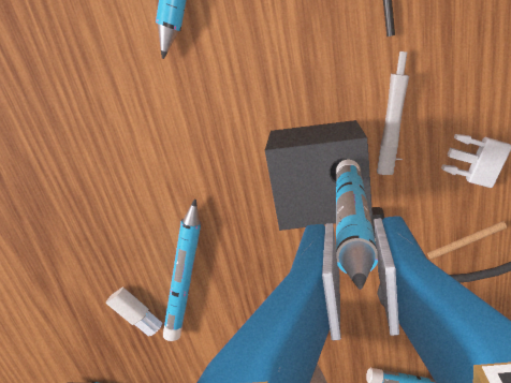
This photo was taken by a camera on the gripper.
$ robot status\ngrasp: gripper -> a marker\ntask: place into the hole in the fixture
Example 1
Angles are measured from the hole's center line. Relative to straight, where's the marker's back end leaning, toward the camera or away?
It's leaning toward the camera.
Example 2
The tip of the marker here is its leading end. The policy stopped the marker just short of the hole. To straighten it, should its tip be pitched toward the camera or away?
Its tip should be pitched toward the camera.
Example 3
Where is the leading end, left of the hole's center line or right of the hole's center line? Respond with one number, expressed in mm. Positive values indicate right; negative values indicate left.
2.8
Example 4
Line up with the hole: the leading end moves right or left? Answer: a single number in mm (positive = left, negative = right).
2.8
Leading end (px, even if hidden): (348, 170)
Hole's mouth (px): (343, 171)
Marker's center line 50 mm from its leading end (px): (351, 201)
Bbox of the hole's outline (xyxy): [330, 159, 355, 183]
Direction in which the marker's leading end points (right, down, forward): [0.01, -0.39, 0.92]
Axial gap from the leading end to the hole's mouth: 1.1 mm
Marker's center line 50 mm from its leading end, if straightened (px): (361, 207)
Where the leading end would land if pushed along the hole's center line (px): (348, 170)
